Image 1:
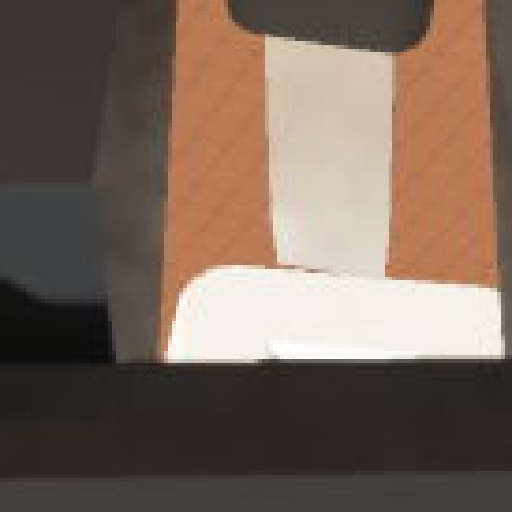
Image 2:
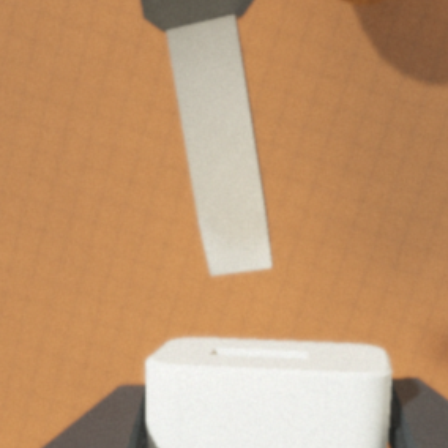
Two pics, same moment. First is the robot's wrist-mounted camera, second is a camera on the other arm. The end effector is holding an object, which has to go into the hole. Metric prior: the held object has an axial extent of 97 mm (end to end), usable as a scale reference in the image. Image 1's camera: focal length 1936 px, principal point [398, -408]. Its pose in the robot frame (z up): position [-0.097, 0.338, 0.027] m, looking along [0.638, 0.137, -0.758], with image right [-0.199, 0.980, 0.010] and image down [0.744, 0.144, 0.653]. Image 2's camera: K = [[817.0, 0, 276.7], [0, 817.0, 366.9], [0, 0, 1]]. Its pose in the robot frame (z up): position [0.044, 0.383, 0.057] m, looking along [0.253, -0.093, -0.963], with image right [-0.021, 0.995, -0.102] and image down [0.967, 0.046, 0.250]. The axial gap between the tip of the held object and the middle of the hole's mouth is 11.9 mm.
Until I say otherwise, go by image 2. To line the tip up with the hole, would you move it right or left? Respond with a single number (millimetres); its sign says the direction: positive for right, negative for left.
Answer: 3
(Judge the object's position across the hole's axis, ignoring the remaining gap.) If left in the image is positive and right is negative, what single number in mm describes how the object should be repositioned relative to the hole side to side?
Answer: -3 mm
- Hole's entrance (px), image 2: [259, 353]
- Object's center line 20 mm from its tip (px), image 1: [331, 136]
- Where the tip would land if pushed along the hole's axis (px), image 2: [240, 348]
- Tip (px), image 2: [241, 271]
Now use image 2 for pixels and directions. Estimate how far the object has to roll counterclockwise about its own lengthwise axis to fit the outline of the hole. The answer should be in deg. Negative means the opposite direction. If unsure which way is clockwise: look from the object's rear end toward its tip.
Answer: 11
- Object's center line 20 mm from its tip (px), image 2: [219, 136]
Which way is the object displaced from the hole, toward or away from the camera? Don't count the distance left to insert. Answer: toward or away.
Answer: away
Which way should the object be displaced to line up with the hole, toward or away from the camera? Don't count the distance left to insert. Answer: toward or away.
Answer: toward
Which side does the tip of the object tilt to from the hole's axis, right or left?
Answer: Right
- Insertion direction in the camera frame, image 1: [-0.20, 0.77, 0.61]
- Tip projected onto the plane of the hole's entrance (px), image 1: [308, 338]
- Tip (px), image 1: [331, 269]
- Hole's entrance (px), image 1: [343, 372]
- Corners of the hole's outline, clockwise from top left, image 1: [274, 348], [410, 359], [412, 397], [273, 386]
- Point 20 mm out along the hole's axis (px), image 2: [262, 218]
